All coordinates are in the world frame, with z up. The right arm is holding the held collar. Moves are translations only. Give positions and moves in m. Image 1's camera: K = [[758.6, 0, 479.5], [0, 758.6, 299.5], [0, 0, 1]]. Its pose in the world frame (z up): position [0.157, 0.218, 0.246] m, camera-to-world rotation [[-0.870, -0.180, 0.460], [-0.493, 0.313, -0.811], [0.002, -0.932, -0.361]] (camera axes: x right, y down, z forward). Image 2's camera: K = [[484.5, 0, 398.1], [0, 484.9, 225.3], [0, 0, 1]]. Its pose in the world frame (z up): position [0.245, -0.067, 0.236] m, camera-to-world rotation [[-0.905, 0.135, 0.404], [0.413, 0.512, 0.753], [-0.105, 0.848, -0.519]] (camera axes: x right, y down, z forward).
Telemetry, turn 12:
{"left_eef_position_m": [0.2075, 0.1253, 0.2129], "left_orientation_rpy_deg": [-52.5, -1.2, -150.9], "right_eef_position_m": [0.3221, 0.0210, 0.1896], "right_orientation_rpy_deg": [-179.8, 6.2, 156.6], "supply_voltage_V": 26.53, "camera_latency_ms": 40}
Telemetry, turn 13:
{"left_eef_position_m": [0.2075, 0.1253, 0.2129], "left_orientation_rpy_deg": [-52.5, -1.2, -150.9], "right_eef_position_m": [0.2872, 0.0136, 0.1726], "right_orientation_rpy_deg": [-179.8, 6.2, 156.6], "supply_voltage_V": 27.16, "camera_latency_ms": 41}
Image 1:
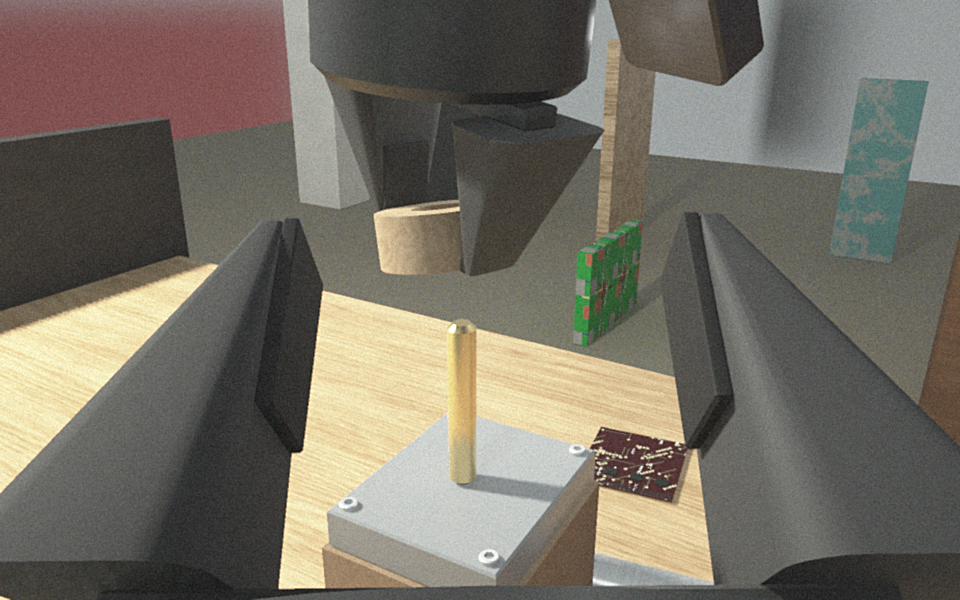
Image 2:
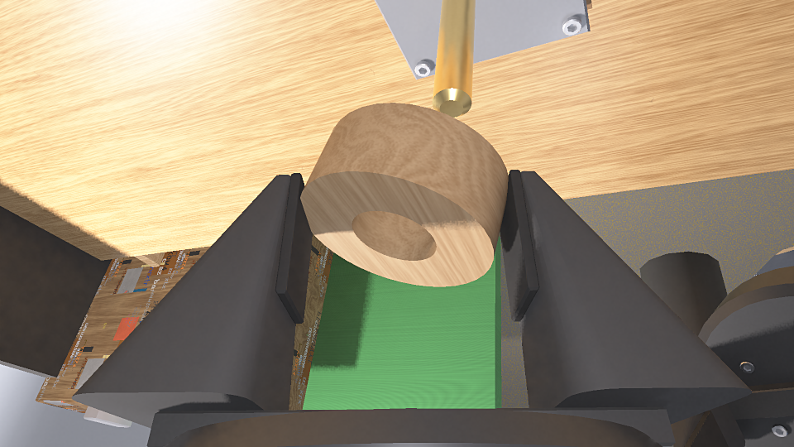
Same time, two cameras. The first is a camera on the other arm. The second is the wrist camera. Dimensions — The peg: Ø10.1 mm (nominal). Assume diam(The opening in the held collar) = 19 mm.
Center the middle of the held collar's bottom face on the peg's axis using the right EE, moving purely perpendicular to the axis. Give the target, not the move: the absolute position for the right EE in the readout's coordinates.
[0.2802, 0.0153, 0.1726]
